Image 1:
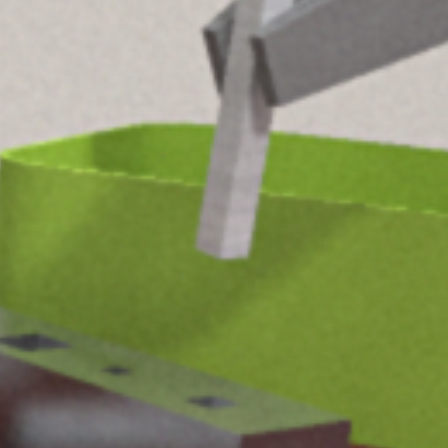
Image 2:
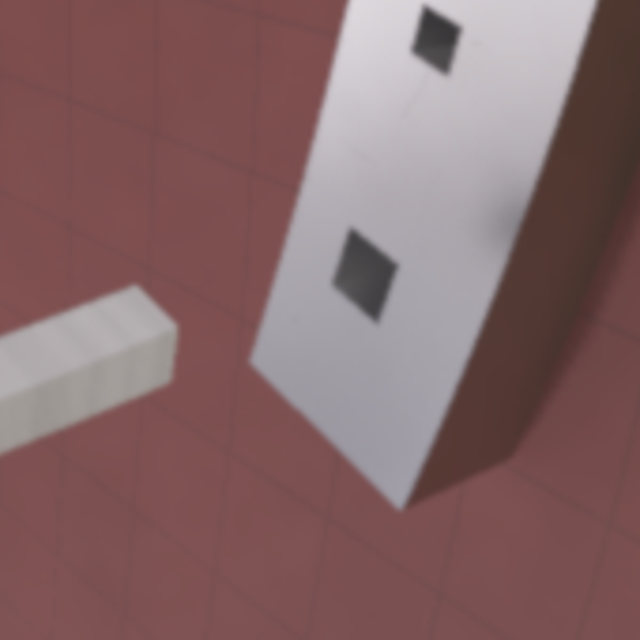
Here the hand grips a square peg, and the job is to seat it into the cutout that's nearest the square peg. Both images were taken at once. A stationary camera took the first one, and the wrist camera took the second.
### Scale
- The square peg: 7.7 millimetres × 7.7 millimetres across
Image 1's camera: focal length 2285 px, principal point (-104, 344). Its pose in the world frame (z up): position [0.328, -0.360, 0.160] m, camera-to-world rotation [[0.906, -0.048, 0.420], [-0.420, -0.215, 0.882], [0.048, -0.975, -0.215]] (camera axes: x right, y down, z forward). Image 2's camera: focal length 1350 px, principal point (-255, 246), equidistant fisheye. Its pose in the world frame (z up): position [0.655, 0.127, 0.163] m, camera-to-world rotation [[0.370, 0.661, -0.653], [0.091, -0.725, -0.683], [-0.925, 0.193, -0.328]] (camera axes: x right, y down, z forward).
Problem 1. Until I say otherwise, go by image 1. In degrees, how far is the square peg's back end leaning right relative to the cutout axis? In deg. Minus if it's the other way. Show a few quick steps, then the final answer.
Tip at (221, 252)
50 mm back along its center line: (263, 12)
If it were straight, that would be at (240, 7)
The difference has a component of 22.7 px right
At about 5.06 px/mm, that's 22.7 / 5.06 = 4.5 mm
Its back end leans asin(4.5 / 50) = 5° that way, so its tip points left
Answer: 5
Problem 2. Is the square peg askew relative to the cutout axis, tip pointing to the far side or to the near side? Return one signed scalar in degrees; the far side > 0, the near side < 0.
6
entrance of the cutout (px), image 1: (211, 402)
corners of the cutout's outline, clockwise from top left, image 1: (182, 399), (213, 395), (241, 404), (210, 409)
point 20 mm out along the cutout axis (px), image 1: (219, 308)
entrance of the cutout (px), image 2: (364, 275)
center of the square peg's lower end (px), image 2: (152, 334)
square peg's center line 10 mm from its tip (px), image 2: (74, 366)
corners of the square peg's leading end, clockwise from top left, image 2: (135, 285), (177, 327), (169, 382), (129, 340)
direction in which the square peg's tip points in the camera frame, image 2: [0.92, -0.30, 0.24]
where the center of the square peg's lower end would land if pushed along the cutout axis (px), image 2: (359, 272)
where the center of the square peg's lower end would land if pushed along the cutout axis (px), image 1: (209, 402)
